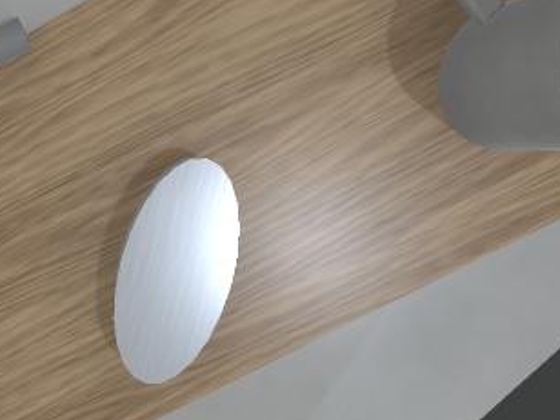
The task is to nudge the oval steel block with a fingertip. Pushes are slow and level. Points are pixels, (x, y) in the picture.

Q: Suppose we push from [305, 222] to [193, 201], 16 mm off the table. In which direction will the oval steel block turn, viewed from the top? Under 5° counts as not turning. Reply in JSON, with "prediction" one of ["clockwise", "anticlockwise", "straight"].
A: {"prediction": "anticlockwise"}
